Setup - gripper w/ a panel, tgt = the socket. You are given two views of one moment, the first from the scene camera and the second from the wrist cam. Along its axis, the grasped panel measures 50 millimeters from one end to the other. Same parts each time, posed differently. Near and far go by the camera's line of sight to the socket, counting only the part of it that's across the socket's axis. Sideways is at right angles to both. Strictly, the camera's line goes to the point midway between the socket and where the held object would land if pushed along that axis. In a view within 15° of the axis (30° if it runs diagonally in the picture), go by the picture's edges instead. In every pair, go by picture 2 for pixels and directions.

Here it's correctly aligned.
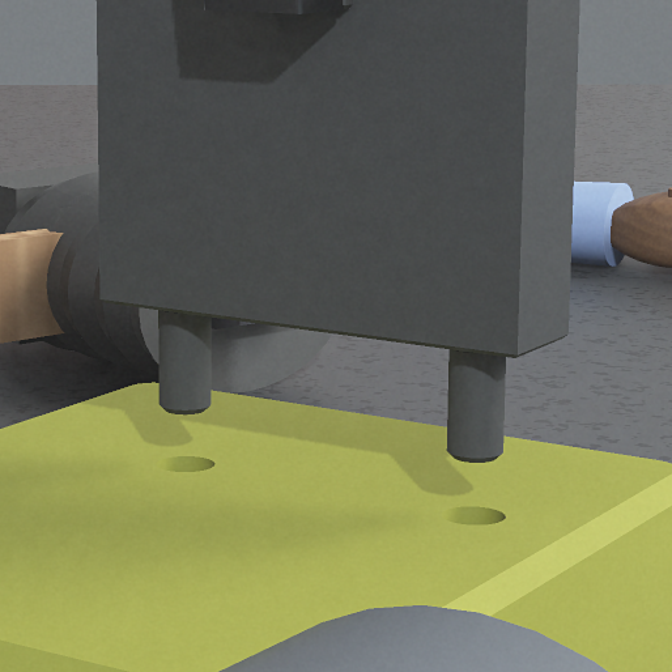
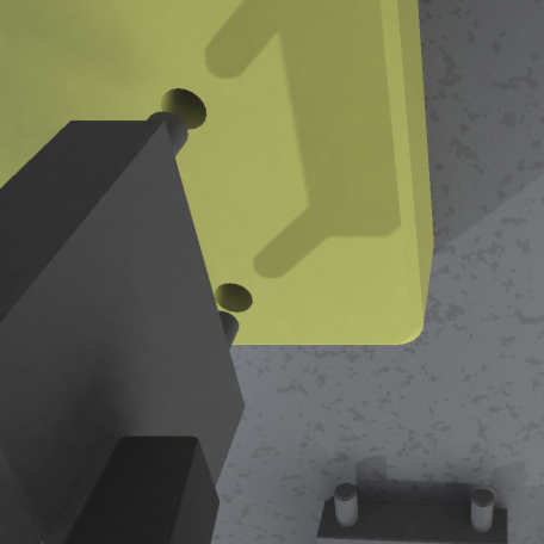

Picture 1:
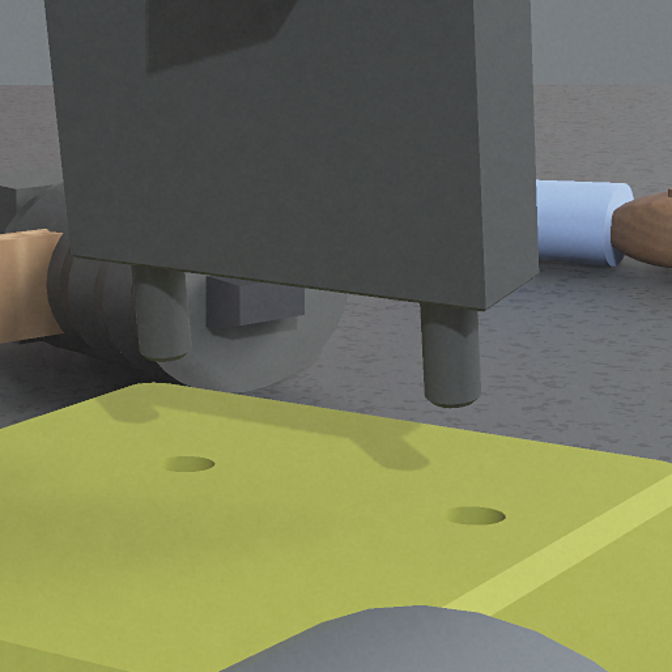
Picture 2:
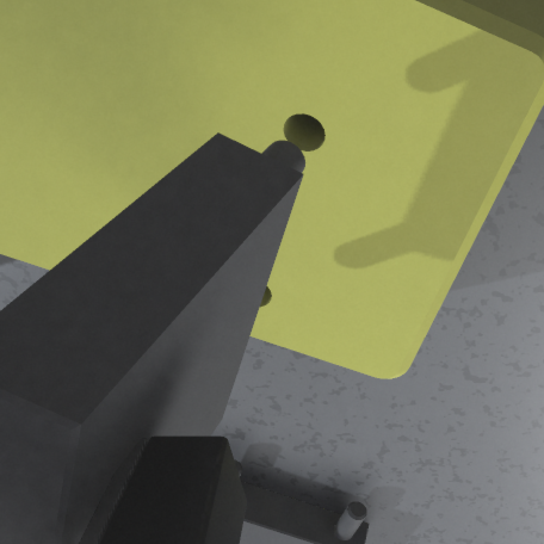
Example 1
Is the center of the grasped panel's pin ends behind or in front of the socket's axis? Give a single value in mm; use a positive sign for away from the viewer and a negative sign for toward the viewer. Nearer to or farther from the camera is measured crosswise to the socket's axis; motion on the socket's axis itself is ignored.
-2.2

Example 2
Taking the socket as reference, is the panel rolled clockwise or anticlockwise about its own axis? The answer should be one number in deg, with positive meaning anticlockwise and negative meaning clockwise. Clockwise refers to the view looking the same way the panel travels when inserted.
0

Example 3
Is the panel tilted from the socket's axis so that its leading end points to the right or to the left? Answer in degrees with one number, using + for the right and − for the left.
9

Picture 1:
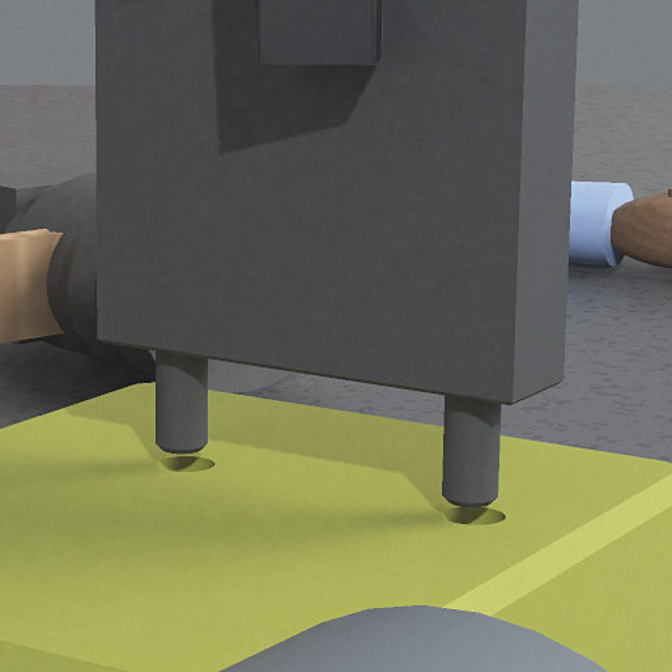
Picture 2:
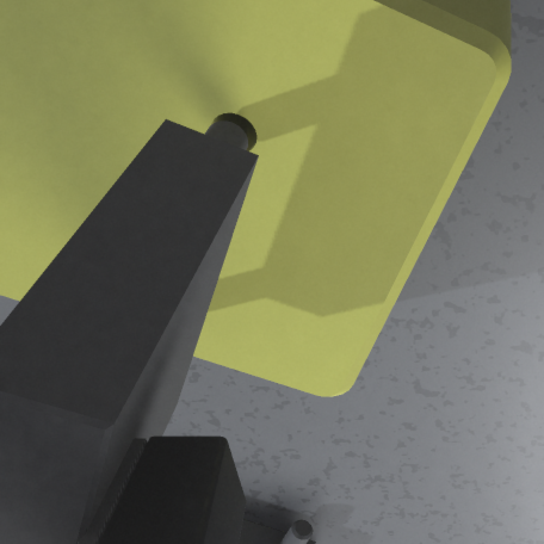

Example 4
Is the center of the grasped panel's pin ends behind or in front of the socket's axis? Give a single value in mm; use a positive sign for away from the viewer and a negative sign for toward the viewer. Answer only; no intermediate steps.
-0.2

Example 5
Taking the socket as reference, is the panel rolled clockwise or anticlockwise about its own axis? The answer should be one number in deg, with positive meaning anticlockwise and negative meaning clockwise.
0

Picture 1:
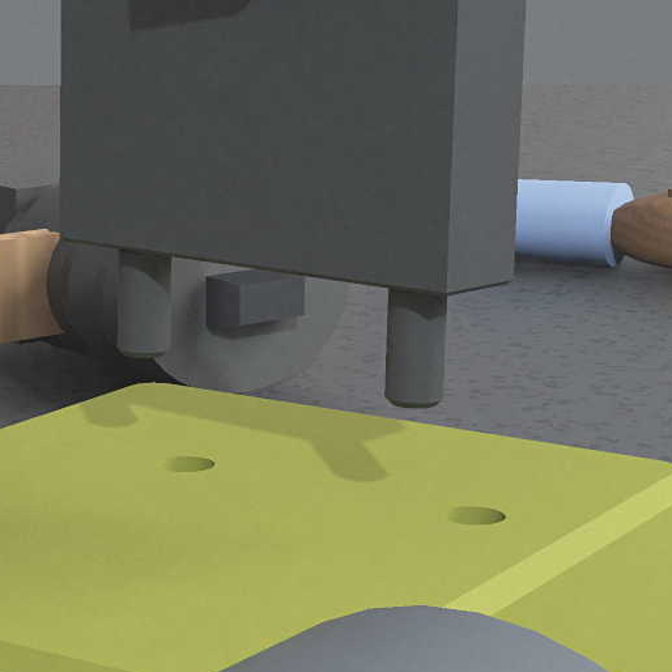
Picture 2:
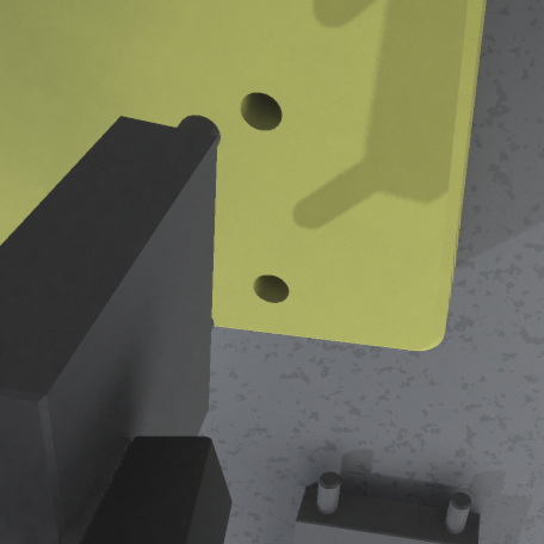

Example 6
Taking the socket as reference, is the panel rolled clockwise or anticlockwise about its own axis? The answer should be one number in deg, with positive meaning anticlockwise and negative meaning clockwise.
-6

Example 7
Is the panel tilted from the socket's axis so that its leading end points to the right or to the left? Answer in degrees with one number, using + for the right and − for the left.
-2

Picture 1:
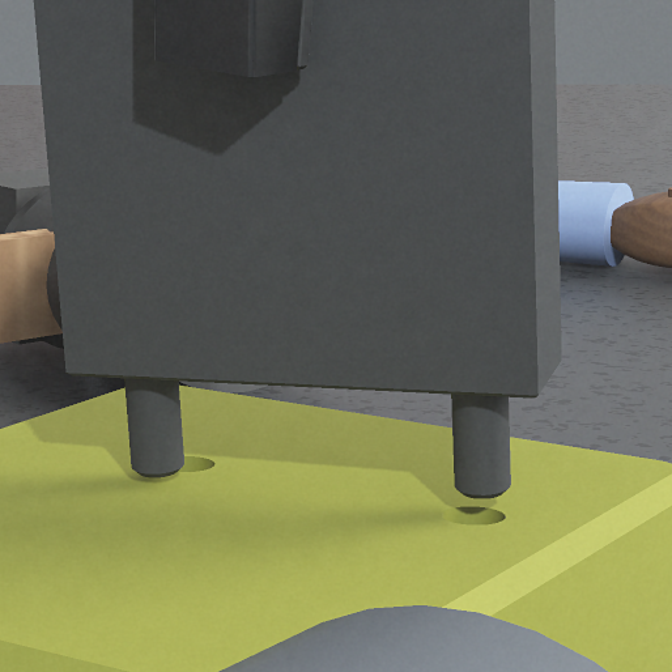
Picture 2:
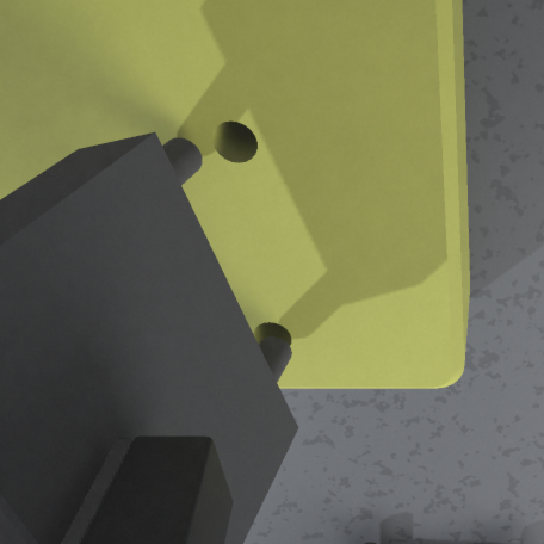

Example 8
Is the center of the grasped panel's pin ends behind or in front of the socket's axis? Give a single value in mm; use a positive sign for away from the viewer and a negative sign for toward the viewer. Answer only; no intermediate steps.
2.1

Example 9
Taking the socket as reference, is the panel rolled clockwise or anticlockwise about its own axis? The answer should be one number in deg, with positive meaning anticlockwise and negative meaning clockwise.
14

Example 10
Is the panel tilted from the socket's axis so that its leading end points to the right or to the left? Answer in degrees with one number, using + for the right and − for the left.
5
